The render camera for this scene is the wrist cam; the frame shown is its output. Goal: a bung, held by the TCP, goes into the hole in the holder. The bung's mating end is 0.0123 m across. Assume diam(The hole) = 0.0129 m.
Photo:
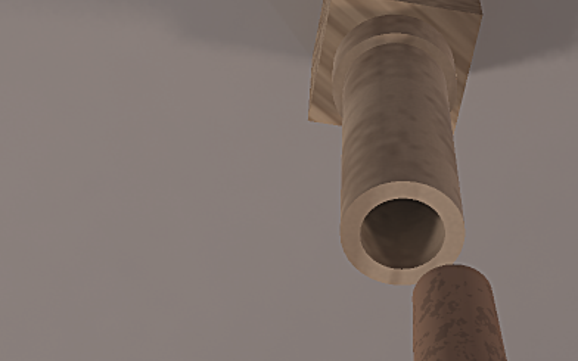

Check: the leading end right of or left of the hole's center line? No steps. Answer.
Right
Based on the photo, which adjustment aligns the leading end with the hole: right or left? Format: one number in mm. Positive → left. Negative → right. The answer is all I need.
+6.4
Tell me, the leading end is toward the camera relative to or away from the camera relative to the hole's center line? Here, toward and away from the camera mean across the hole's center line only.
Toward
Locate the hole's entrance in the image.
(402, 234)
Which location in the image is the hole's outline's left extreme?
(360, 237)
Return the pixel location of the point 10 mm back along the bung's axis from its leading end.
(458, 348)
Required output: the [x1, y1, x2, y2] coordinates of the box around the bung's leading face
[412, 264, 492, 329]
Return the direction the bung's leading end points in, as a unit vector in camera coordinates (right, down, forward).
[0.00, -0.38, 0.92]
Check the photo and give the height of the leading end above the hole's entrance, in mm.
20.2 mm
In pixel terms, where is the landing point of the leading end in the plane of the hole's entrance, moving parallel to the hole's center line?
(443, 209)
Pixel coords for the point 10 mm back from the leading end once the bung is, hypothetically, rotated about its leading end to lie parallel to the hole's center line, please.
(458, 347)
